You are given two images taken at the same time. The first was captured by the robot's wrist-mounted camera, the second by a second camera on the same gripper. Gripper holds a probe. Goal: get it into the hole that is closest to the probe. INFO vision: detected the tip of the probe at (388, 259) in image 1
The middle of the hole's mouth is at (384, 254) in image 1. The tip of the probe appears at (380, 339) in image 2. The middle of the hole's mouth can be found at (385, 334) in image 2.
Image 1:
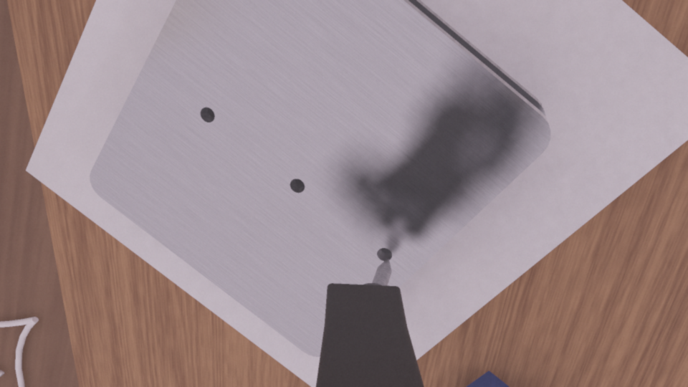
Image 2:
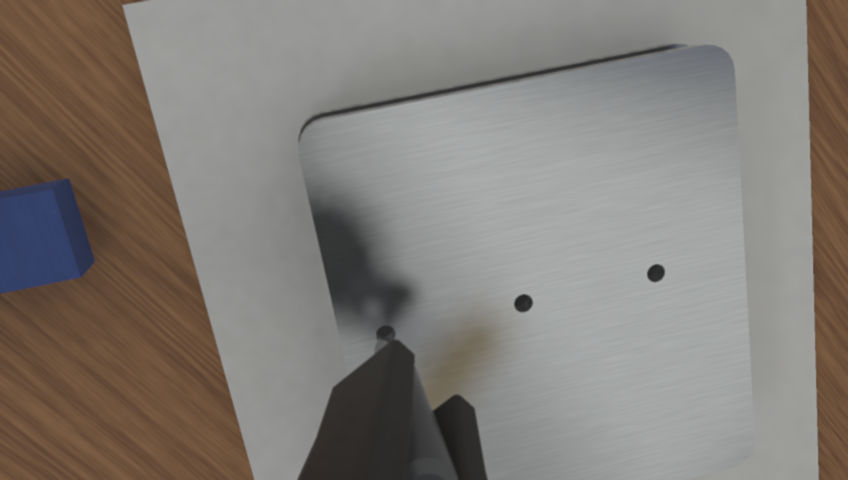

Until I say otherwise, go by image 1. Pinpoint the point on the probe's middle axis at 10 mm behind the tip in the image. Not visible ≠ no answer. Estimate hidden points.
(383, 274)
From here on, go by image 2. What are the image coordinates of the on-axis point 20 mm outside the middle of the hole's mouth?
(394, 365)
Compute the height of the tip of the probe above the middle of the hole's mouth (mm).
1 mm
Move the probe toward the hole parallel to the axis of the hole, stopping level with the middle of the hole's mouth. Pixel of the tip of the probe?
(379, 336)
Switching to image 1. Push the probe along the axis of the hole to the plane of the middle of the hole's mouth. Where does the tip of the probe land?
(388, 257)
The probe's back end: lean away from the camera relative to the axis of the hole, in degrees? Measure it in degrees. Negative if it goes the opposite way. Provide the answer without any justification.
-1
